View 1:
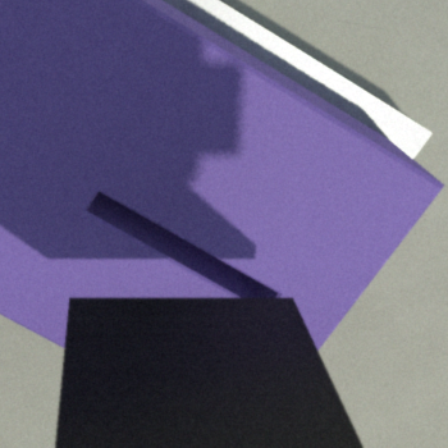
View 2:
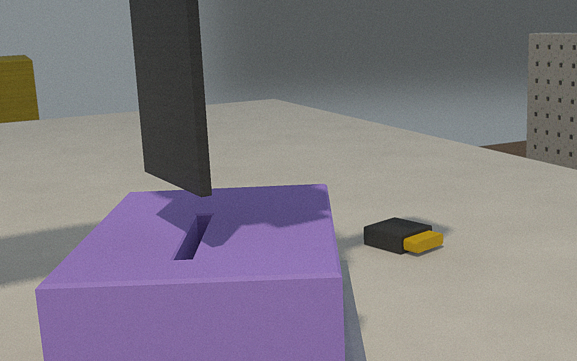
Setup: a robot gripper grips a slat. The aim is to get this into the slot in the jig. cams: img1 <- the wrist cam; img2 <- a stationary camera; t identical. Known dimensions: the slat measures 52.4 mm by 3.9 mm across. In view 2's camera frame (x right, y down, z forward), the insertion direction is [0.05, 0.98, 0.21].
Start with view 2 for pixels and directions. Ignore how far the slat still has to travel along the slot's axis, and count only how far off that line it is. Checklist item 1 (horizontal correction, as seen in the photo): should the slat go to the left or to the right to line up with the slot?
Right
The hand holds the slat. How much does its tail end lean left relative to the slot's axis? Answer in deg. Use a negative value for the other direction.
0
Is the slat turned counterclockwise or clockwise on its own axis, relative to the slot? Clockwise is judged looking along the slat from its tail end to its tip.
Counterclockwise
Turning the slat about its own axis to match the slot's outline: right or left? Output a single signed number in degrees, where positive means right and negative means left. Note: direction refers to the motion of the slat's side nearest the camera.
-31
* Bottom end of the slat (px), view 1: (180, 304)
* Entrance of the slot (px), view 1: (184, 253)
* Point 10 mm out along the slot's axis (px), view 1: (188, 270)
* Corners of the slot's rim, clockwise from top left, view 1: (98, 192), (279, 294), (265, 312), (86, 211)
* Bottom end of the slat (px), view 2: (175, 182)
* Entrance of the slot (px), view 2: (194, 234)
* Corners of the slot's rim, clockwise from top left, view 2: (196, 214), (212, 213), (191, 258), (172, 259)
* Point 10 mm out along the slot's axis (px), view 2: (192, 206)
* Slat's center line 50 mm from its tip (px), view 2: (163, 35)
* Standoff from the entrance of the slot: 18.7 mm
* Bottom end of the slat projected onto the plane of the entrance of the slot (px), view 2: (179, 234)
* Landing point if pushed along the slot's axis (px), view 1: (174, 269)
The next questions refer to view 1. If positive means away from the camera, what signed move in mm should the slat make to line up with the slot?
-3.9 mm
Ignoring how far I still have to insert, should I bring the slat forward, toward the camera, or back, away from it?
I should bring it forward.
